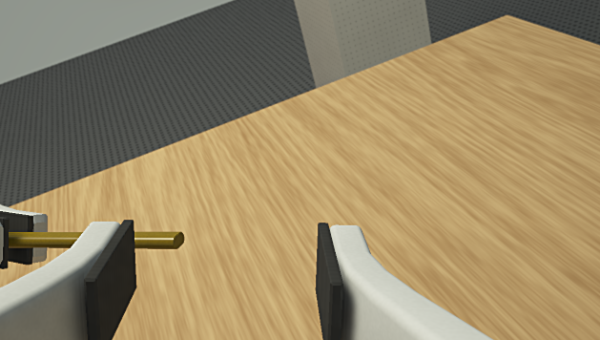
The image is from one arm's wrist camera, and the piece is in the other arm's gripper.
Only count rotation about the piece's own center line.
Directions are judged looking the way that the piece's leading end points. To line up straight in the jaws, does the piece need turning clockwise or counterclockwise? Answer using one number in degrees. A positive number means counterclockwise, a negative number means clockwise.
18
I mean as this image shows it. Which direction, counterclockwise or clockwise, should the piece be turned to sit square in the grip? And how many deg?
Clockwise, 18°
